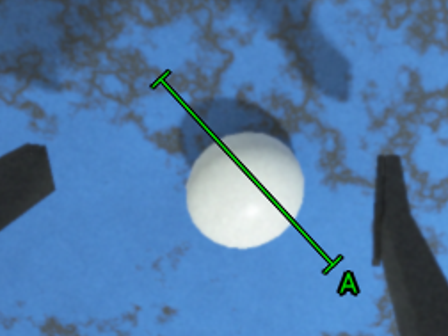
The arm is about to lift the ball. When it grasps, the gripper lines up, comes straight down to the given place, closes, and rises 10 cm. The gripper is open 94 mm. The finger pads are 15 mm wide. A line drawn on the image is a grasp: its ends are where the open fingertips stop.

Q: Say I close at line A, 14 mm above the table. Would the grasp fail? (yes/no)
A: no
